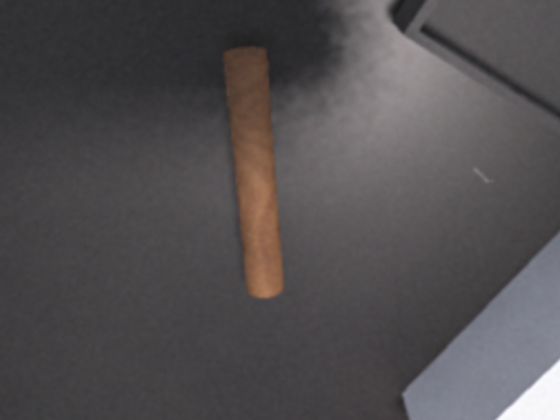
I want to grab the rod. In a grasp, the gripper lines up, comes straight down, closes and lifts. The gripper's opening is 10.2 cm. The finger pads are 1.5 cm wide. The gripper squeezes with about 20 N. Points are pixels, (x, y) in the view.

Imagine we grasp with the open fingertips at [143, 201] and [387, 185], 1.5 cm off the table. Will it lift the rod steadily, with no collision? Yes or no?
No
